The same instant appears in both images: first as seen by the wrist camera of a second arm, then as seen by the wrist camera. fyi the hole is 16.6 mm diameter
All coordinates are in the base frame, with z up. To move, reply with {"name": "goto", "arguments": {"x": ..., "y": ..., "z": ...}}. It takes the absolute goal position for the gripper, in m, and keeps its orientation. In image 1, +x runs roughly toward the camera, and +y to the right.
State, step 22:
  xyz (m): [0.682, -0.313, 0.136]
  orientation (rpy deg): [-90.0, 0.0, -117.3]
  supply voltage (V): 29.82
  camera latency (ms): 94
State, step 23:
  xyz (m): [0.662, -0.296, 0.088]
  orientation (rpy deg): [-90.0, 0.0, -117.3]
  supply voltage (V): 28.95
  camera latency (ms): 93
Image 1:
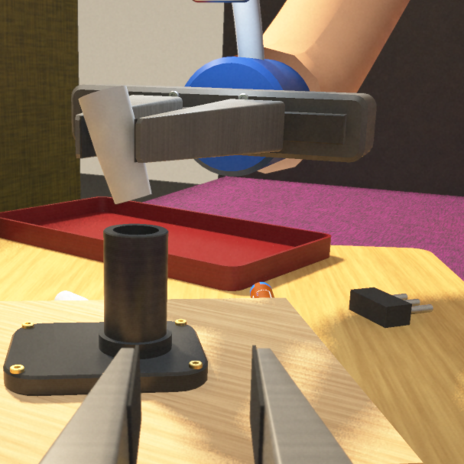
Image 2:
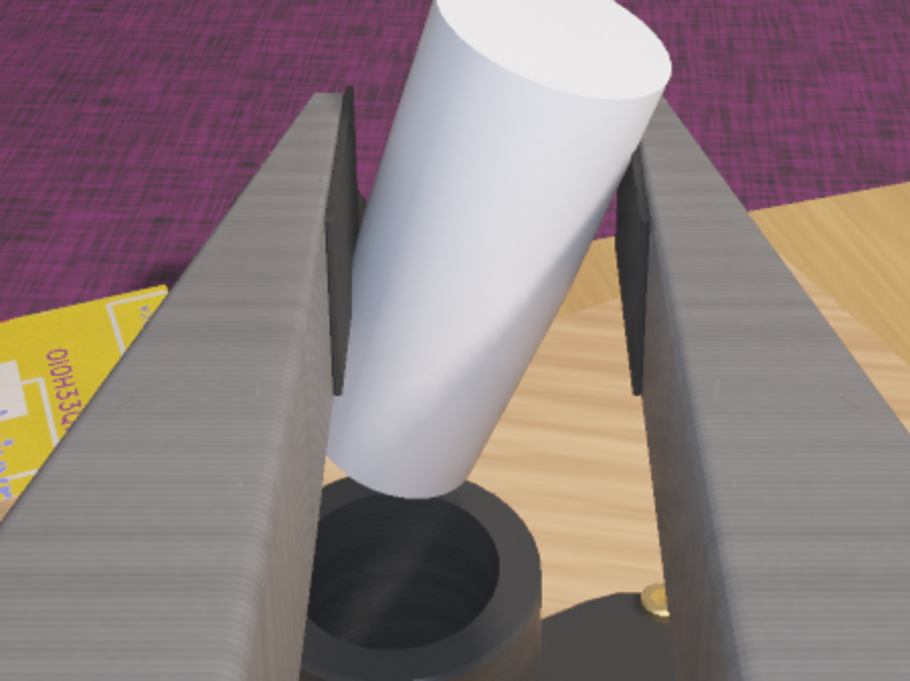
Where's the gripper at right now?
[0.662, -0.296, 0.088]

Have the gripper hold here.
{"name": "goto", "arguments": {"x": 0.662, "y": -0.296, "z": 0.088}}

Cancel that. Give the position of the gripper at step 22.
[0.682, -0.313, 0.136]
